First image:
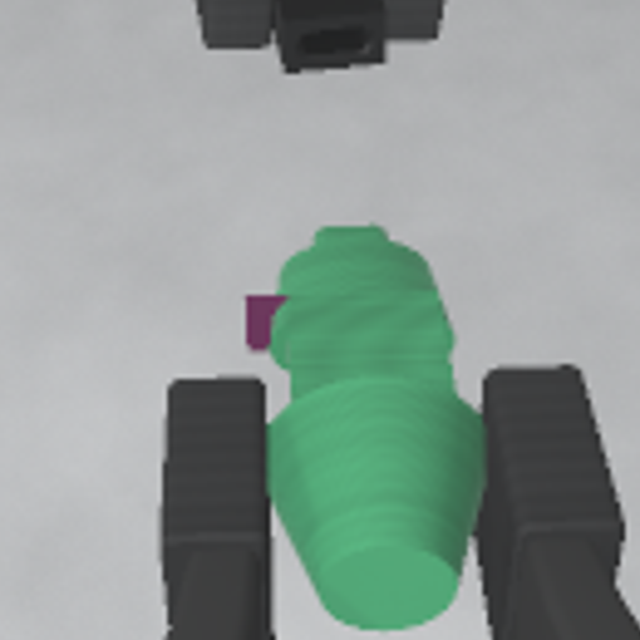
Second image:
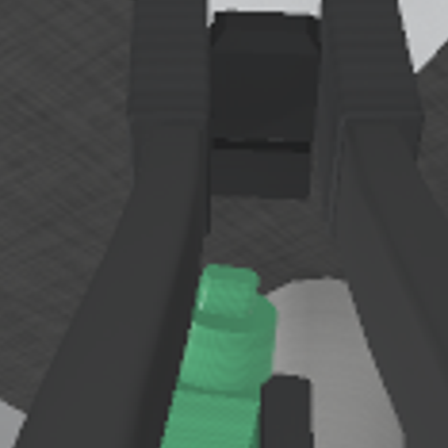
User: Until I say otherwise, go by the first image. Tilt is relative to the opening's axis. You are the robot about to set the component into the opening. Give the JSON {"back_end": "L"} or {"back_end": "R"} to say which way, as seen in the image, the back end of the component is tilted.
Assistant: {"back_end": "L"}
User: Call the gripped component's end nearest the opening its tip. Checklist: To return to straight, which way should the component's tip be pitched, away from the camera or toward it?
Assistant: The tip should be pitched 5° toward the camera.
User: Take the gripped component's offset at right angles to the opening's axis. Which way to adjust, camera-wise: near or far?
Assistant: Near.
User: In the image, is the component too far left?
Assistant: Yes
